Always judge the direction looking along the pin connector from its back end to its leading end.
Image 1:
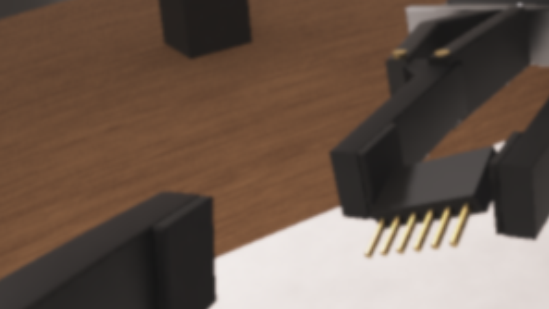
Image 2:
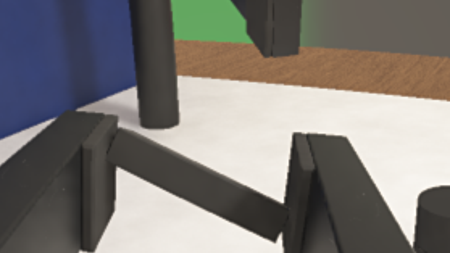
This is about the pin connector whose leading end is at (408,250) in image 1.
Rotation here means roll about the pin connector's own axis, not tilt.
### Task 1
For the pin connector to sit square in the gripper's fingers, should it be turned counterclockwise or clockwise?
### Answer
counterclockwise
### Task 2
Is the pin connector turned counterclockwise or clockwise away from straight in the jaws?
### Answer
clockwise
